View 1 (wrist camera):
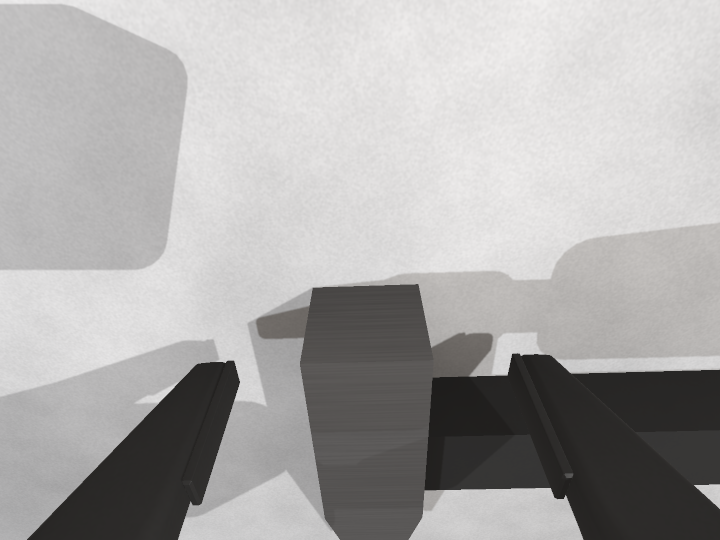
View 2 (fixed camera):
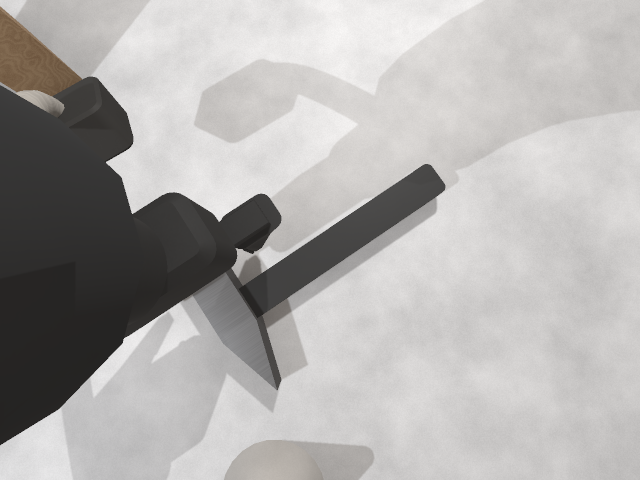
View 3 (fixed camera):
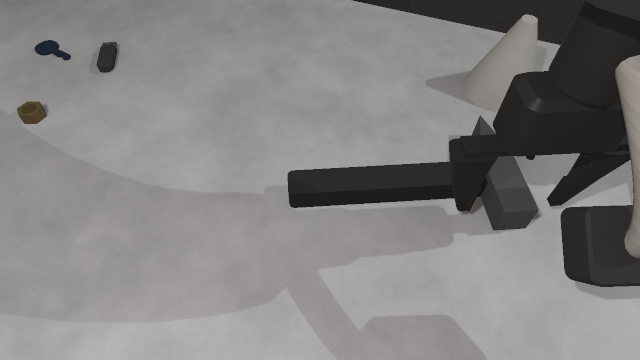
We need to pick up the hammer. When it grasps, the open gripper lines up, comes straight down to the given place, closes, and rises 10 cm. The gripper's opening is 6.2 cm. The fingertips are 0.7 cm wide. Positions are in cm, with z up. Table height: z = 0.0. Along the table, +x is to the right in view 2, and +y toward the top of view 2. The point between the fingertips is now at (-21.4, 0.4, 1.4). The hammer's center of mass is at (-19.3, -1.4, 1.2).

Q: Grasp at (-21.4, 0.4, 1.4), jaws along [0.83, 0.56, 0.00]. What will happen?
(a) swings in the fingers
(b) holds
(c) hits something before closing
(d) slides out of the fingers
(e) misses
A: b
